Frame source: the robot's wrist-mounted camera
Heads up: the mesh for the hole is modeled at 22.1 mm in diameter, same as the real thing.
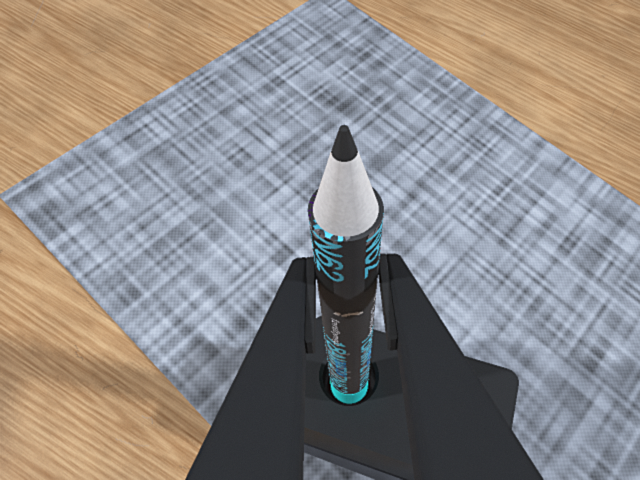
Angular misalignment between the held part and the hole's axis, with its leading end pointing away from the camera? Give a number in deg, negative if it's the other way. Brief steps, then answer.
If it were straight, the held part would be seen about 15° from end-on
It's seen about 15° from end-on
Its rear end leans 15 - 15 = 0°
=> 0
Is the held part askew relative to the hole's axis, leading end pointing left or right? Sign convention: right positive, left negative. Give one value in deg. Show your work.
Leading end at [349, 385]
50 mm back along its center line: [348, 343]
If it were straight, that would be at [342, 344]
The difference has a component of 6.1 px right
At about 3.08 px/mm, that's 6.1 / 3.08 = 2.0 mm
Its rear end leans asin(2.0 / 50) = 2° that way, so its leading end points left
=> -2
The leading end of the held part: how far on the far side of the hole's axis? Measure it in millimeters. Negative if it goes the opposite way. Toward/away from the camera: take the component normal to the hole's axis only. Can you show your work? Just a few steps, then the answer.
Leading end at [349, 385], hole at [348, 375]
Gap along the axis ≈ 0.4 mm
Pushed straight in, it lands at [349, 385]
Its miss has a component of 10.4 px towards the camera
Scale that way ≈ 2.43 px/mm
Offset = 10.4 / 2.43 = 4.3 mm
=> -4.3
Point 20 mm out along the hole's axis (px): [346, 360]
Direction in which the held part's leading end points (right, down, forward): [0.04, 0.52, 0.86]
